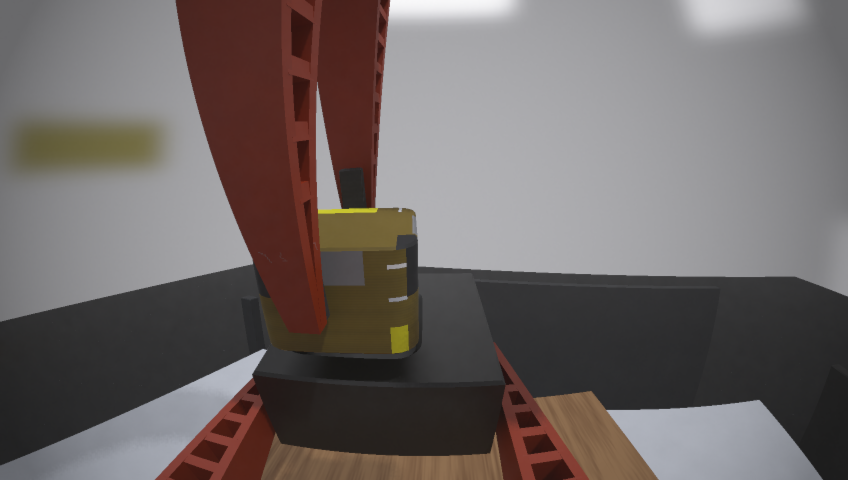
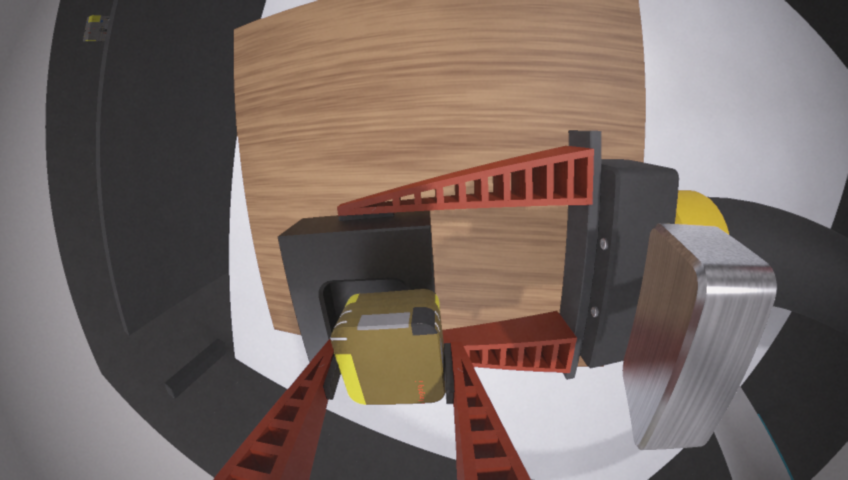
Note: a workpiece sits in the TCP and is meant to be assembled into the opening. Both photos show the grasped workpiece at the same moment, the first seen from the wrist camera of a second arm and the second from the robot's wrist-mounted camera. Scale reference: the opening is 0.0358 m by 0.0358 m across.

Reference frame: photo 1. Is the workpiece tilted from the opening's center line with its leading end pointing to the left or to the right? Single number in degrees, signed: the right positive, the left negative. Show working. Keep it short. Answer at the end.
Leading end at (350, 314)
20 mm back along its center line: (342, 239)
If it were straight, that would be at (342, 240)
The difference has a component of 0.3 px to the right
At about 4.23 px/mm, that's 0.3 / 4.23 = 0.1 mm
Its back end leans asin(0.1 / 20) = 0° that way
So: 0

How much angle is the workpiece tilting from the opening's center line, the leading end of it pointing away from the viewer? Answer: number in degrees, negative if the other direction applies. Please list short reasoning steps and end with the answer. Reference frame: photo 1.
Leading end at (350, 314)
20 mm back along its center line: (342, 239)
If it were straight, that would be at (342, 240)
The difference has a component of 0.8 px away from the viewer
At about 1.38 px/mm, that's 0.8 / 1.38 = 0.6 mm
Its back end leans asin(0.6 / 20) = 2° that way, so its leading end points toward the viewer
So: -2

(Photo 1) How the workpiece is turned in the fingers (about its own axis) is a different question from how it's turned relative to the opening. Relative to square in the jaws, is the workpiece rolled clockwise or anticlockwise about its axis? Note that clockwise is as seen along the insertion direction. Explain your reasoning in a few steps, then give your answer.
Across its leading end, its midline runs from (289, 312) to (415, 313)
Square in the fingers, that would run from (291, 309) to (415, 317)
So it's rolled about 6° anticlockwise
So: anticlockwise

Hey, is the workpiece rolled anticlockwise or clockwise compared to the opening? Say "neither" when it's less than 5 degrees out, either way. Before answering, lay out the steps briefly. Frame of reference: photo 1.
Across its leading end, its midline runs from (289, 312) to (415, 313)
Matched to the opening, that would run from (289, 311) to (415, 315)
So it's rolled about 2° anticlockwise
So: neither

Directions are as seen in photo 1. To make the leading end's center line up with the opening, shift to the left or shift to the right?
right

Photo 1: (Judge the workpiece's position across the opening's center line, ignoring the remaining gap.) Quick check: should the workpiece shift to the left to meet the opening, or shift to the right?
It should shift to the right.

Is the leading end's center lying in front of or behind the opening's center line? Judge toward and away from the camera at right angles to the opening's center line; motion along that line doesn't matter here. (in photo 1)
in front

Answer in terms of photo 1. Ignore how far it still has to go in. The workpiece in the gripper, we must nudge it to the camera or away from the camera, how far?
Away from the camera, 13.2 mm.
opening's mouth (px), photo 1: (358, 317)
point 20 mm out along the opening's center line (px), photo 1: (352, 256)
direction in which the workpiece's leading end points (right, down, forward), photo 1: [0.00, 0.95, 0.30]
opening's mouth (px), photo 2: (367, 320)
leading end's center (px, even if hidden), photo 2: (397, 330)
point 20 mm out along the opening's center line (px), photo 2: (359, 349)
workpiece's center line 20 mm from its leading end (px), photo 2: (390, 362)
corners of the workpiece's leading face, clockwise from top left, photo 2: (346, 295), (436, 288), (444, 361), (364, 364)
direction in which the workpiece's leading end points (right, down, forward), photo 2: [0.04, -0.31, 0.95]
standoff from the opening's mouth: 9.5 mm
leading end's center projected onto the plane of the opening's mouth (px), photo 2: (399, 317)
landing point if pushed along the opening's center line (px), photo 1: (353, 343)

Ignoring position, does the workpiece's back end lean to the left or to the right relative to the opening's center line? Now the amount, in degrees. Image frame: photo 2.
left, 2 degrees

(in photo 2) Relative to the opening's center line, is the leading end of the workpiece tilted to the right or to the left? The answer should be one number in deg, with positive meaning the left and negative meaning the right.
-2
